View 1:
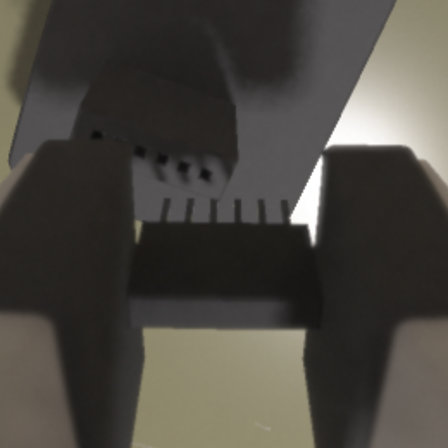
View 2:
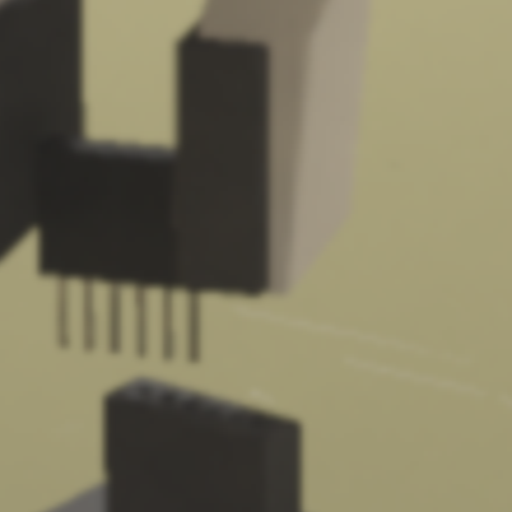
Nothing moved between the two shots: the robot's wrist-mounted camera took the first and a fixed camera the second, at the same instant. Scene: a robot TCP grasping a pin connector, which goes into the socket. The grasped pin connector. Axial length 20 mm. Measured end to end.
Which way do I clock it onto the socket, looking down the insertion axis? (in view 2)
Clockwise

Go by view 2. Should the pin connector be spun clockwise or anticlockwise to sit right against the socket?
clockwise

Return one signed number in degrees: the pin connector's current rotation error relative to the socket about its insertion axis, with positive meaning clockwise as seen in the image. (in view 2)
-21

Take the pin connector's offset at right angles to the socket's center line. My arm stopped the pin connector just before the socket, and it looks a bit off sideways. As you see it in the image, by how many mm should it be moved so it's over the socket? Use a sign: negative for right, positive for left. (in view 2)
-6.5 mm

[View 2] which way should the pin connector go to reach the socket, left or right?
right

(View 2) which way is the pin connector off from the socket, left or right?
left

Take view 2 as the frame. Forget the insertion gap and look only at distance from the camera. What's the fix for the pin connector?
Move it toward the camera.

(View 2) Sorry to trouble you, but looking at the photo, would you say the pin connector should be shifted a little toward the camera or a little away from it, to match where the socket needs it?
toward
